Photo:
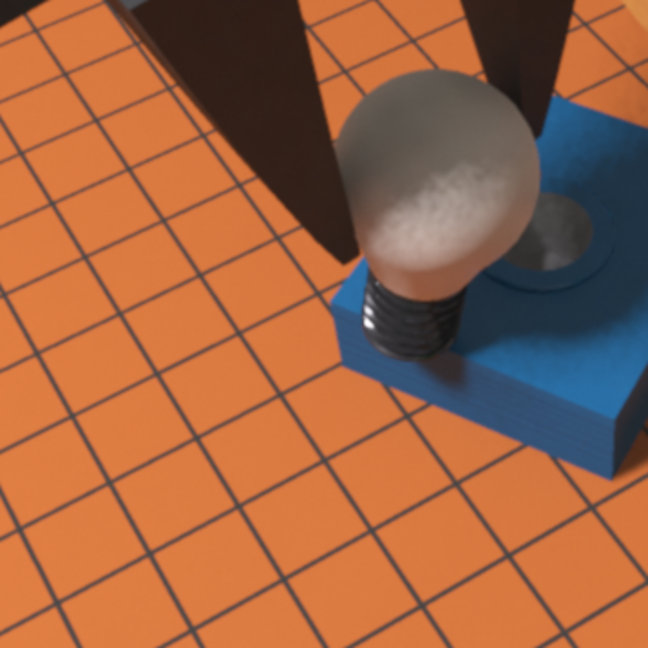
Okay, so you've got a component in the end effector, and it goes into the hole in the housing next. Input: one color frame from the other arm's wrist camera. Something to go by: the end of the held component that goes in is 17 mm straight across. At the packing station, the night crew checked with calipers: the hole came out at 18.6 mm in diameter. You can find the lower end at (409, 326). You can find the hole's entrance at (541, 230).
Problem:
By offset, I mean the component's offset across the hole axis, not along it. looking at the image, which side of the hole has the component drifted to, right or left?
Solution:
left
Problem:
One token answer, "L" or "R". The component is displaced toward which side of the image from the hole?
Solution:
L
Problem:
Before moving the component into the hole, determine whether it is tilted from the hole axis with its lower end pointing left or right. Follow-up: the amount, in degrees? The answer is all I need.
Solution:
11° left
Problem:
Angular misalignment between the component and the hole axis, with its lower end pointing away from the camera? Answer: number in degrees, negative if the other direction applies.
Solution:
-1
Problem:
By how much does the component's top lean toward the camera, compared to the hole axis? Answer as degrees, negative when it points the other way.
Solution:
-1
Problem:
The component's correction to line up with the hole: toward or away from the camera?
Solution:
Away
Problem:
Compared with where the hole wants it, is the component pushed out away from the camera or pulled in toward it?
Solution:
Pulled in
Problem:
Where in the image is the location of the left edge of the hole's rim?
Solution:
(489, 234)
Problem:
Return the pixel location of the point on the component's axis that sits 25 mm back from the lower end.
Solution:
(426, 226)
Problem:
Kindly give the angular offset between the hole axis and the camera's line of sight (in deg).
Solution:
41
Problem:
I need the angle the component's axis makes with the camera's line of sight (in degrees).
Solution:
40
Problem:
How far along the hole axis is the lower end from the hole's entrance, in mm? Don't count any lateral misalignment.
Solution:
2.7 mm
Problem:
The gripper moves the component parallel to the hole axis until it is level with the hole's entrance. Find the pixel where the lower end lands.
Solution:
(410, 335)
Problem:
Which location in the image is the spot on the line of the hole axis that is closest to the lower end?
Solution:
(540, 220)
